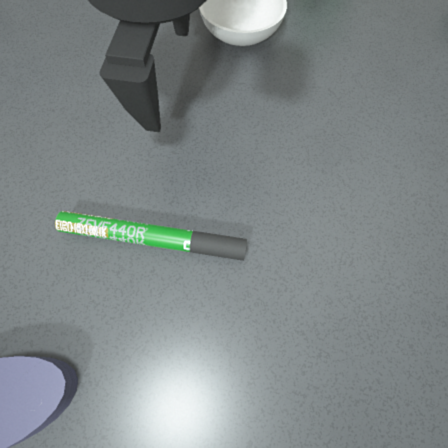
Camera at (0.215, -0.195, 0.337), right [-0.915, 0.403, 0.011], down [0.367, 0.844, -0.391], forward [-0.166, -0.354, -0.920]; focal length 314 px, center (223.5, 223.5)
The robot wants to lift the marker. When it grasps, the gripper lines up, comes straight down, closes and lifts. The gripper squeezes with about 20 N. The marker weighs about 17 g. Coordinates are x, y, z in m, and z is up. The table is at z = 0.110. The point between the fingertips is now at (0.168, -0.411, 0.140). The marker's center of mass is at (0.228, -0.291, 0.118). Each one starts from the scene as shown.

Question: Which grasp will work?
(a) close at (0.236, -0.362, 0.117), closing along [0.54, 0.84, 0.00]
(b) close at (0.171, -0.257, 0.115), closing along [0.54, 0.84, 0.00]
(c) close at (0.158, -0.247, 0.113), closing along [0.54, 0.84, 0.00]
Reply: (b)

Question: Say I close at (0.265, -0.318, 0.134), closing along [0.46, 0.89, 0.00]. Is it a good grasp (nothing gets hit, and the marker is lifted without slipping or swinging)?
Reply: No

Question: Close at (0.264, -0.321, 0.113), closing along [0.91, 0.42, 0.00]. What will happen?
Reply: A finger catches its edge, and pushes it aside.

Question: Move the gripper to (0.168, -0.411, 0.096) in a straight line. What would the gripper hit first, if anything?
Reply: The table

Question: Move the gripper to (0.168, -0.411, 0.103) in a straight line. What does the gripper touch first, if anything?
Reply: The table

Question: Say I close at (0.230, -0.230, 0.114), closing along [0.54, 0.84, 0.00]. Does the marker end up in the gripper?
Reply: No.
